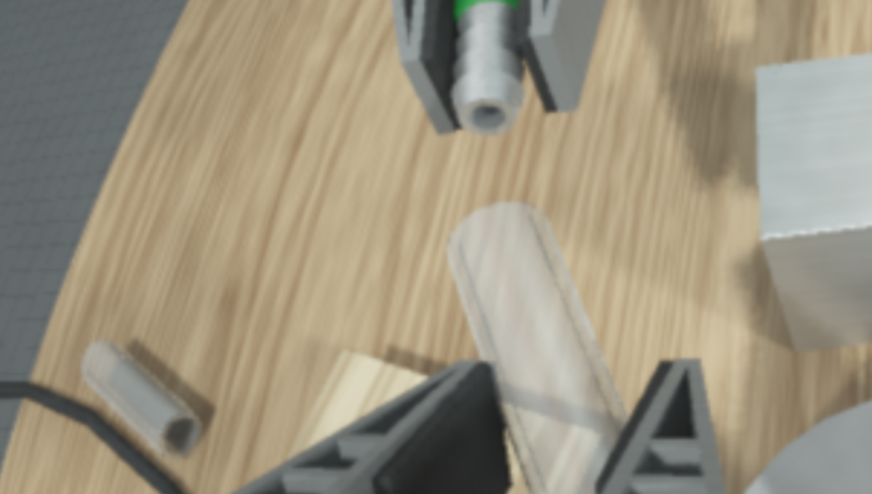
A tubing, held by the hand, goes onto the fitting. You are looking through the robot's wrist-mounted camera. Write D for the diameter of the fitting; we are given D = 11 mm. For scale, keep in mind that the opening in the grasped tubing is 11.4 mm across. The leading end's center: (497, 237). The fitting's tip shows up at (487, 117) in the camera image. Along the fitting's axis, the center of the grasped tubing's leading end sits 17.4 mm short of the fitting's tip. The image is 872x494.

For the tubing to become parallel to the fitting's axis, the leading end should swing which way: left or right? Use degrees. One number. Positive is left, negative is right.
-16
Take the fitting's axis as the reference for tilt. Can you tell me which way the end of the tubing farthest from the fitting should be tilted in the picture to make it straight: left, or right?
Left
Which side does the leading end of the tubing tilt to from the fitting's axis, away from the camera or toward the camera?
Away
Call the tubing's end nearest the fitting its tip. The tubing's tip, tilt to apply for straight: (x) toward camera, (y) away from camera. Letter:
x
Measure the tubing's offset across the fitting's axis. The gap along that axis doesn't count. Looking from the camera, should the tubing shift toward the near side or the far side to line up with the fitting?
Near side
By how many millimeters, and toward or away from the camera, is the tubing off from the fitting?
5 mm away from the camera.
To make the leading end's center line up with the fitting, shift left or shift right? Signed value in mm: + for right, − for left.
-2
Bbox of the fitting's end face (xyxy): [458, 98, 516, 135]
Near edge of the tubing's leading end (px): (496, 201)
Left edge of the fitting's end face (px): (458, 116)
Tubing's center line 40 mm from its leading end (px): (590, 481)
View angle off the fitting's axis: 50°
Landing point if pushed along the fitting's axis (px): (499, 140)
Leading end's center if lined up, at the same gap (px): (483, 216)
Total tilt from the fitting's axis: 17°
